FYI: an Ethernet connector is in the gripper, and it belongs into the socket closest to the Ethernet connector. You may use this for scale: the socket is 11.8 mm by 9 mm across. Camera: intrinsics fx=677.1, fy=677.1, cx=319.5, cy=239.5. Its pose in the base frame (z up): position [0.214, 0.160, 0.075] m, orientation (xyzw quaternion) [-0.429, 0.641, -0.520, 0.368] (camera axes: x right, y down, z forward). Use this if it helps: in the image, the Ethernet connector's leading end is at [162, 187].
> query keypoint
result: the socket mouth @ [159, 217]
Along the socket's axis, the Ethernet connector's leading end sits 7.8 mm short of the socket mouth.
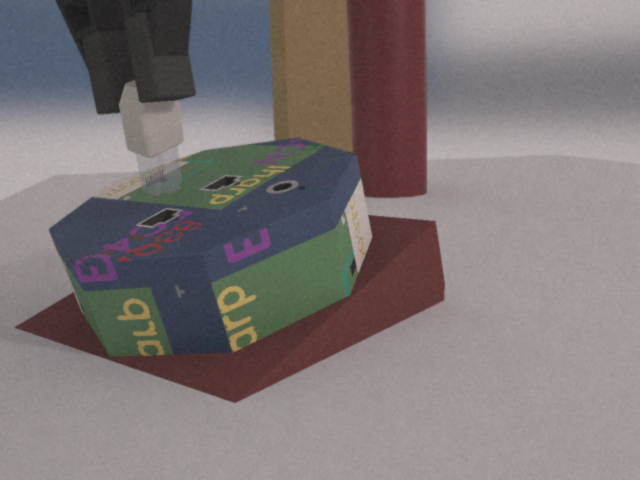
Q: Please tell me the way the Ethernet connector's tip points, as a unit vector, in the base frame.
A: [0.35, -0.13, -0.93]
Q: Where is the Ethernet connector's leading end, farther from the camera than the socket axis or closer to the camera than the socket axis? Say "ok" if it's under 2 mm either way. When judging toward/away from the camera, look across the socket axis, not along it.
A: farther
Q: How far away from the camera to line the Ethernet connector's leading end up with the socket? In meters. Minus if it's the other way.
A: -0.006
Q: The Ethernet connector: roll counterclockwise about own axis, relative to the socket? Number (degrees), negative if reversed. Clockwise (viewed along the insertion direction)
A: 0
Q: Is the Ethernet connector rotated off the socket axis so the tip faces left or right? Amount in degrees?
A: 8° left
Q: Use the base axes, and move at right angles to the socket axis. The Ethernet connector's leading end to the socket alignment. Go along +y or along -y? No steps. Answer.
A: +y
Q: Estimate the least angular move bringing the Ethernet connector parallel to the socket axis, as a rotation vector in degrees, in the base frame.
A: [-6, 12, -4]
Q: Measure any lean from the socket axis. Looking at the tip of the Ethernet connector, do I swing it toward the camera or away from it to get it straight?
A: Toward
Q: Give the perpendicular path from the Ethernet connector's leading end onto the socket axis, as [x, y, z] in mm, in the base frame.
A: [-5.2, 4.3, -1.9]
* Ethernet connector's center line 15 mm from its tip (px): [156, 145]
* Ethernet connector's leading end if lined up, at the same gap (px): [152, 195]
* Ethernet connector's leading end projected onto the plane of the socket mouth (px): [169, 208]
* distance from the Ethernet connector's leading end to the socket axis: 0.007 m
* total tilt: 14°
